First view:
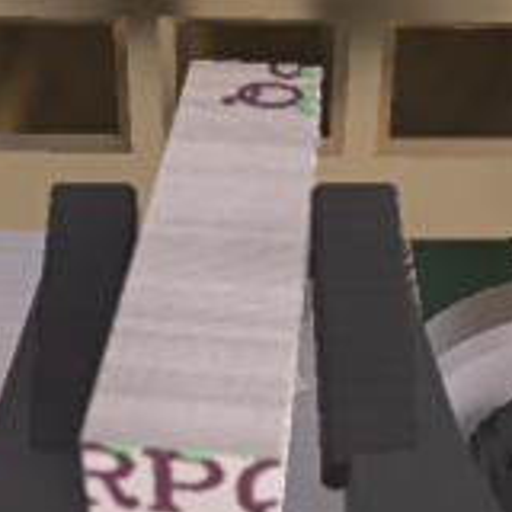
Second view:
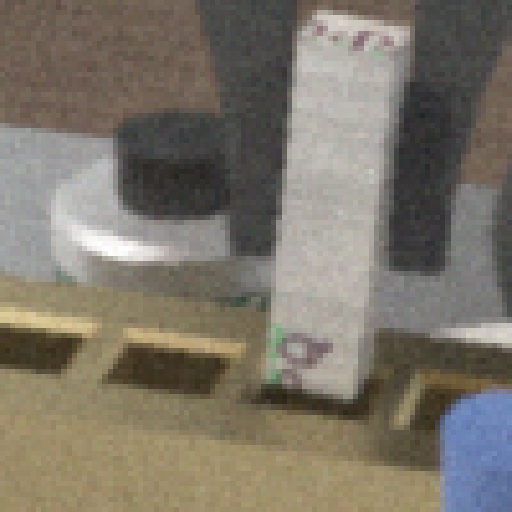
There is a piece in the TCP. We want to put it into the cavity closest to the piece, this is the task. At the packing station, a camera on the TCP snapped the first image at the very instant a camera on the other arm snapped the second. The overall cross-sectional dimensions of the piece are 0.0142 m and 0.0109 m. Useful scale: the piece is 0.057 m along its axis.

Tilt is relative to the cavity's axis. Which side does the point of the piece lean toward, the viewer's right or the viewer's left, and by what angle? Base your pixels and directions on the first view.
The viewer's right, 5°
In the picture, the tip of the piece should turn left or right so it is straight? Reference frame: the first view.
left
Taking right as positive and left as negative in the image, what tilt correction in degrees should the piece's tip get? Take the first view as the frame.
-5°
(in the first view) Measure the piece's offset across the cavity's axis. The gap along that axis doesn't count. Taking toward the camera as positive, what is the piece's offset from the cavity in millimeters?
-1.6 mm
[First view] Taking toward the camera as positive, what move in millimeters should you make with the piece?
1.6 mm
